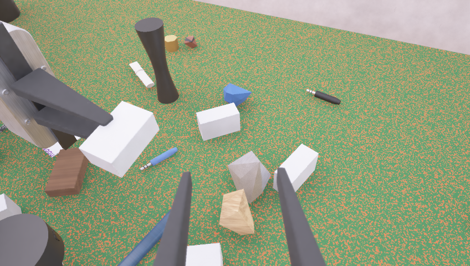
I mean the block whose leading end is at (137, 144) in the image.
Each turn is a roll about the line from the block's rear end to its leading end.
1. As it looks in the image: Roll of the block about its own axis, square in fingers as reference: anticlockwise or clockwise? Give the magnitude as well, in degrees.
Anticlockwise, 5.8 deg
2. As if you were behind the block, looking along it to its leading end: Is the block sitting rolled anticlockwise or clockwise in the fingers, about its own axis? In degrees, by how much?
Clockwise, 5.8 deg
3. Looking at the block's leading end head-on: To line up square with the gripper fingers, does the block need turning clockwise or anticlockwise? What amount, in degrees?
Clockwise, 5.8 deg
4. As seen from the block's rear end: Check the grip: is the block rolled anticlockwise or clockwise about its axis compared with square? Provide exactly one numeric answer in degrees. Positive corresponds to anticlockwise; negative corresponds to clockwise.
-5.8
